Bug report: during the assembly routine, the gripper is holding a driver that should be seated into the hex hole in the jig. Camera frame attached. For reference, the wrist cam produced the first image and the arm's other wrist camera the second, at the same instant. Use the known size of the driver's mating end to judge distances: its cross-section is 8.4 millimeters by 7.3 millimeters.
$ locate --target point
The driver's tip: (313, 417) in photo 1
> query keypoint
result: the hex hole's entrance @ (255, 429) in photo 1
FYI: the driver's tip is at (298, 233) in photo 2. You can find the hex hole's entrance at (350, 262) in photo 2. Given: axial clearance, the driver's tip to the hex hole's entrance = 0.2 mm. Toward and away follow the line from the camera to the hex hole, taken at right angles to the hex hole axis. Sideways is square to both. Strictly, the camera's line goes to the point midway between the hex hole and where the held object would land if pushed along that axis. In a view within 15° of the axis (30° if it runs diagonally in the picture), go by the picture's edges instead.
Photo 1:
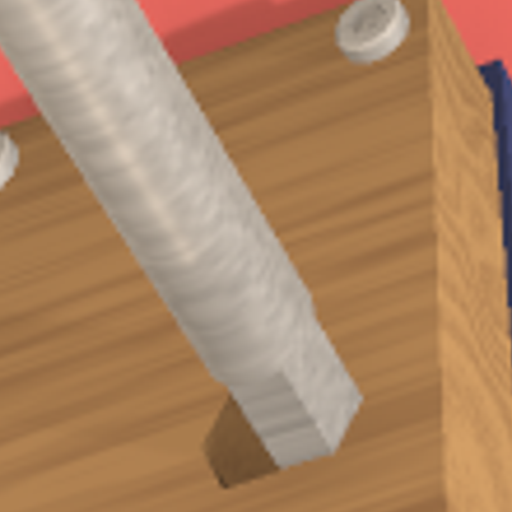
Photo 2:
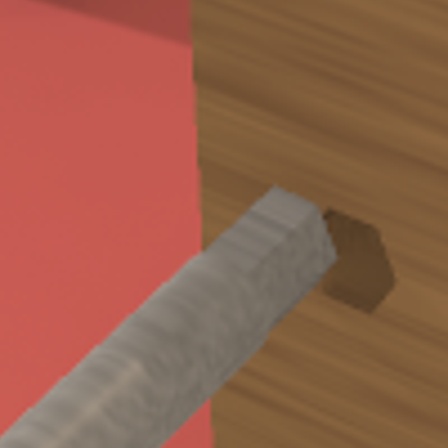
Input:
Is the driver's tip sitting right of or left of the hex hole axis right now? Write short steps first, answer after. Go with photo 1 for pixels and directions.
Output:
Tip at (313, 417), hex hole at (255, 429)
Gap along the axis ≈ 0.2 mm
Pushed straight in, it lands at (314, 419)
Its miss has a component of 54.9 px right
Scale that way ≈ 14.82 px/mm
Offset = 54.9 / 14.82 = 3.7 mm
Answer: Right
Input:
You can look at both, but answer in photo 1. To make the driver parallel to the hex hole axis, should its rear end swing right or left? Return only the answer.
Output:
Left
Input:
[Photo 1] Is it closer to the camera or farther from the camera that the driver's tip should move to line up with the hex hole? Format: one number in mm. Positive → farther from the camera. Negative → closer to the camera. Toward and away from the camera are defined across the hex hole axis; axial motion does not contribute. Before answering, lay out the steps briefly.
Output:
Photo 1: tip at (313, 417), hex hole at (255, 429)
Photo 2: tip at (298, 233), hex hole at (350, 262)
Let g be the gap along the axis, d the offset away from photo 1's camera, and s the offset to the right in photo 1
s ≈ 3.7 mm
In photo 1 it looks -2.3 mm out along the axis: 0.69 g + 0.72 d - 0.01 s = -2.3
In photo 2 it looks -4.5 mm across the axis (right is positive): 0.93 d - 0.38 s = -4.5
Solving: g = 0.2 mm, d = -3.3 mm
Answer: 3.3
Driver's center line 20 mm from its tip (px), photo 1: (201, 237)
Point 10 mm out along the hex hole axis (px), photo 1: (197, 347)
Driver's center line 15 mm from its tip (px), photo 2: (187, 340)
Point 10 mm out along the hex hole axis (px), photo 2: (280, 333)
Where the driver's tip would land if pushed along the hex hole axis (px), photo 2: (300, 232)
